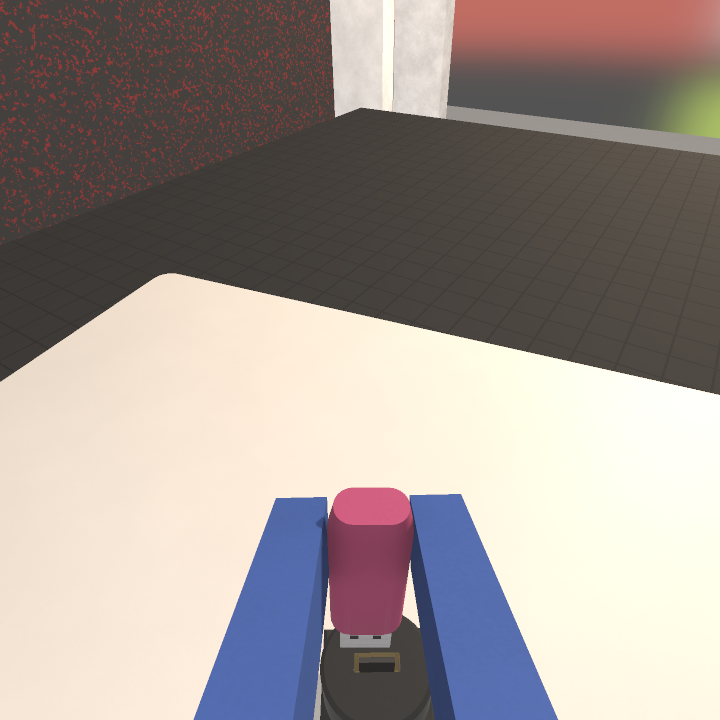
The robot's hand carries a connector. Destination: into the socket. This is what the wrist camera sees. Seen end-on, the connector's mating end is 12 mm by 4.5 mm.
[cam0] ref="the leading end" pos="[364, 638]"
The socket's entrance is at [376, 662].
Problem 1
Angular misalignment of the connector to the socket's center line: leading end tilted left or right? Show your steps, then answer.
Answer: Leading end at [364, 638]
50 mm back along its center line: [371, 514]
If it were straight, that would be at [361, 515]
The difference has a component of 9.9 px right
At about 5.49 px/mm, that's 9.9 / 5.49 = 1.8 mm
Its back end leans asin(1.8 / 50) = 2° that way, so its leading end points left
Answer: Left
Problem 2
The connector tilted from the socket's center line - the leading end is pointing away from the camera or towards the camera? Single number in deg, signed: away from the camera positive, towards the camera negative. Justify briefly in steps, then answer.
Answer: If it were straight, the connector would be seen about 23° from end-on
It's seen about 23° from end-on
Its back end leans 23 - 23 = 0°
Answer: 0
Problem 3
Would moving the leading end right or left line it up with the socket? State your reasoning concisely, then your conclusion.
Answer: Leading end at [364, 638], socket at [376, 662]
Gap along the axis ≈ 16.9 mm
Pushed straight in, it lands at [365, 666]
Its miss has a component of 11.3 px left
Scale that way ≈ 3.79 px/mm
Offset = 11.3 / 3.79 = 3.0 mm
Answer: Right
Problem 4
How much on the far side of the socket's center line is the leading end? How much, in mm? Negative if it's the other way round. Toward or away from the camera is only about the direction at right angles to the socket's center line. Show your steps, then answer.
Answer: Leading end at [364, 638], socket at [376, 662]
Gap along the axis ≈ 16.9 mm
Pushed straight in, it lands at [365, 666]
Its miss has a component of 4.5 px towards the camera
Scale that way ≈ 4.12 px/mm
Offset = 4.5 / 4.12 = 1.1 mm
Answer: -1.1
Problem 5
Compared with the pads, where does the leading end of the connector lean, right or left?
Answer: Left
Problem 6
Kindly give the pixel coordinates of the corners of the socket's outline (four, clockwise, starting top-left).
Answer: [353, 653], [399, 652], [400, 671], [353, 672]
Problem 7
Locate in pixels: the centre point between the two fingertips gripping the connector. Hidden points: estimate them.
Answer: [369, 531]
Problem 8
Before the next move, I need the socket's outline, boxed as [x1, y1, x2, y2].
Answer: [353, 652, 400, 672]
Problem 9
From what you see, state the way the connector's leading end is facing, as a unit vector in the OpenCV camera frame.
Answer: [-0.02, 0.78, 0.62]
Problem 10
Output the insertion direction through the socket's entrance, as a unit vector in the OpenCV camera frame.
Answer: [0.02, 0.78, 0.62]
